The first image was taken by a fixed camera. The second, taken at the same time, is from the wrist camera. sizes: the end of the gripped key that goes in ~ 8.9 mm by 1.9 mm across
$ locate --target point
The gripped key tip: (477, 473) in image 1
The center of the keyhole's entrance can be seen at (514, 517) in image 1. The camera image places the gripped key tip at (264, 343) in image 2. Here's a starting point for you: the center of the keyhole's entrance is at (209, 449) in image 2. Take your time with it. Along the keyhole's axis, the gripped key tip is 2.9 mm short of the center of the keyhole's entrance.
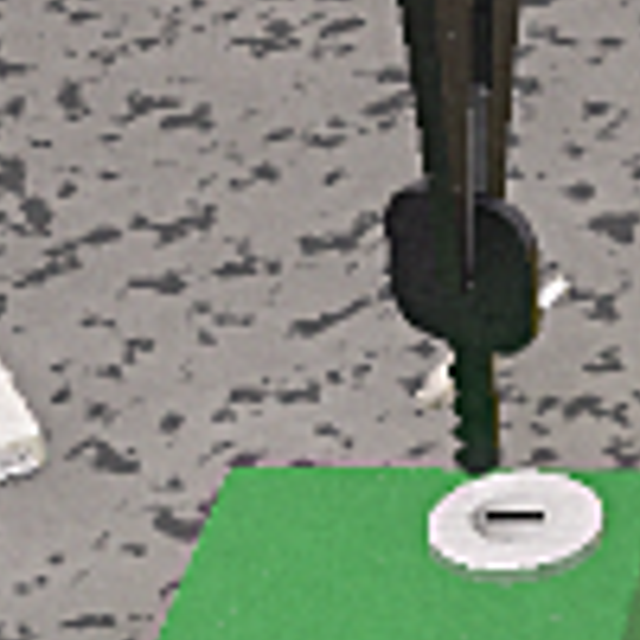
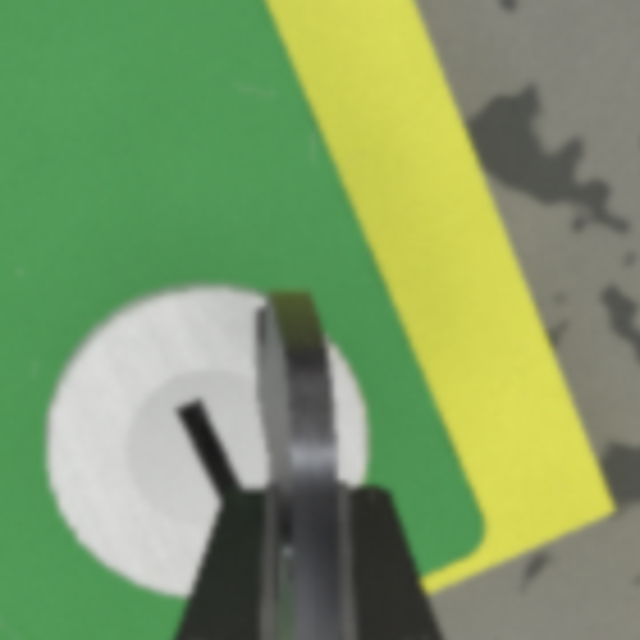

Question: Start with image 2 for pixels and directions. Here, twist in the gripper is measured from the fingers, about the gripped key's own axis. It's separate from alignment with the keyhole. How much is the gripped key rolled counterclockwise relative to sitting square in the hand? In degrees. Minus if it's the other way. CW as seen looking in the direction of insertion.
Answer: 0.2
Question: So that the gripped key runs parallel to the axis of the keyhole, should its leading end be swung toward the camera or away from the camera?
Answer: away
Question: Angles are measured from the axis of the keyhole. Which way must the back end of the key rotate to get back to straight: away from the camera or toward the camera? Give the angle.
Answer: Toward the camera, 2.1°
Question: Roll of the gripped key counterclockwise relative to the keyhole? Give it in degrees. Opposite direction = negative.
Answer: -22.4
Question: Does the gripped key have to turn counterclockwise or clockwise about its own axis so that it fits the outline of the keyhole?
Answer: counterclockwise
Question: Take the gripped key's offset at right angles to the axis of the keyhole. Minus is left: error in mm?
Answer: 7 mm
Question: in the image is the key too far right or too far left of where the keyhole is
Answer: too far right
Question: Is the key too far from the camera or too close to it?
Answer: Too close to the camera, by 9 mm.
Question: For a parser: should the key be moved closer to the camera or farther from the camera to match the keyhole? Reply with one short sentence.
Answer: It should be moved farther from the camera.
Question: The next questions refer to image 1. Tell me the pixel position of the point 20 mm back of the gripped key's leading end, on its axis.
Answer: (470, 370)
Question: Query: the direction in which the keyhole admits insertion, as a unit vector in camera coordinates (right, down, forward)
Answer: [0.13, 0.73, 0.67]
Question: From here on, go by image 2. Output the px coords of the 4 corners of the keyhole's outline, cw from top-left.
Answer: (173, 408), (200, 396), (244, 489), (217, 501)
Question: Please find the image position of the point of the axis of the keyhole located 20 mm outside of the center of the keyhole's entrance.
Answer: (226, 522)
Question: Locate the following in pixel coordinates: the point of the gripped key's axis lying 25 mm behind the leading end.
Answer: (285, 439)
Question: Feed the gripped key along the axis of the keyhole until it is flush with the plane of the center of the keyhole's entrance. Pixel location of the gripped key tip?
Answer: (261, 335)
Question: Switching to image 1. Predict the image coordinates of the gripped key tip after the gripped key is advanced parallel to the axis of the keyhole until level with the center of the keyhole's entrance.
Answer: (478, 488)
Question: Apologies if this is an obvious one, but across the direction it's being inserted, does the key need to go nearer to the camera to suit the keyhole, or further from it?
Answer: nearer
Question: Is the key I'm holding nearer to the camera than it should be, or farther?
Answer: It's farther than it should be.
